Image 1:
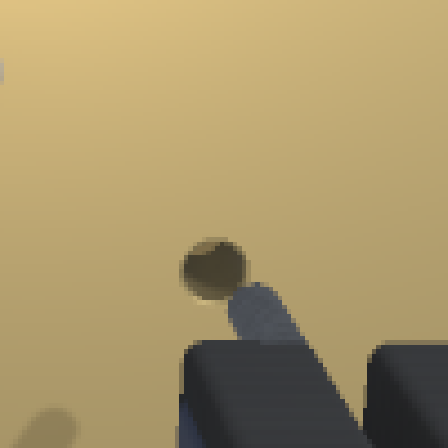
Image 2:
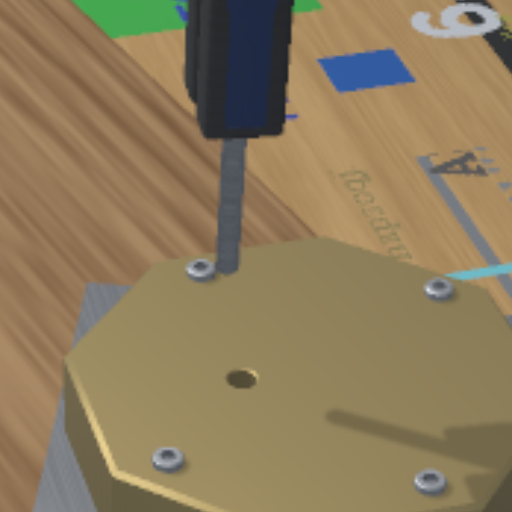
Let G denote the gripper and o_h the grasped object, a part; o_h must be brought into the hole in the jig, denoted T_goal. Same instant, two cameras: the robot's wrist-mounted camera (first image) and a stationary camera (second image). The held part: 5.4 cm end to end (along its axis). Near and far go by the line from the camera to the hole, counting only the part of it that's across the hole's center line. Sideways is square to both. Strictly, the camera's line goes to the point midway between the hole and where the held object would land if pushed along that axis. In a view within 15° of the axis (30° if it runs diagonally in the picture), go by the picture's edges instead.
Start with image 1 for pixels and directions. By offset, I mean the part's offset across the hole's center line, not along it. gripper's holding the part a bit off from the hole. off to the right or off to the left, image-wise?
to the right

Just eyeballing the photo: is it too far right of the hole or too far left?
It's too far right.

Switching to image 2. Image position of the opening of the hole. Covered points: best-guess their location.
[242, 378]

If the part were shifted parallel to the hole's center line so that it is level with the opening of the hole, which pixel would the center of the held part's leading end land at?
[221, 379]

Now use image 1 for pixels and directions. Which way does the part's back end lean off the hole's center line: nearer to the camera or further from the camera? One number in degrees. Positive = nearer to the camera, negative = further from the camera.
-2

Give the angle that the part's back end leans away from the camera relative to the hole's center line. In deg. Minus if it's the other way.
2

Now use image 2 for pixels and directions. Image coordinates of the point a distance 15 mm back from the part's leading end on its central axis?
[232, 180]

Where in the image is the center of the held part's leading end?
[226, 269]

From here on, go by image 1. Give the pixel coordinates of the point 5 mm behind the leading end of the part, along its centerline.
[266, 330]

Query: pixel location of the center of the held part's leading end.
[253, 307]

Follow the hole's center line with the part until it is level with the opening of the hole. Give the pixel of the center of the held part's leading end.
[218, 229]

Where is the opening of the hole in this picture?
[214, 272]

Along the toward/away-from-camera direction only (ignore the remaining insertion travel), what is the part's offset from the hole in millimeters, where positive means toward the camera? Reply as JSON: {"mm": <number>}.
{"mm": 2.9}

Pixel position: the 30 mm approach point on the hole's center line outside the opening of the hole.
[266, 399]

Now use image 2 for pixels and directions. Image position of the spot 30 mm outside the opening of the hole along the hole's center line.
[251, 214]

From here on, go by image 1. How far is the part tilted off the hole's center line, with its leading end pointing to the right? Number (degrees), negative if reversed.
-2

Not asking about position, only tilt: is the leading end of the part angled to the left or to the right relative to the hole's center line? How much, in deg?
2° left

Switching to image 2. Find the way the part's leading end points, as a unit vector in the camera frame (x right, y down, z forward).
[-0.02, 0.72, 0.69]

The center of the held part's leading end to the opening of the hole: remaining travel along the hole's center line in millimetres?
20.6 mm
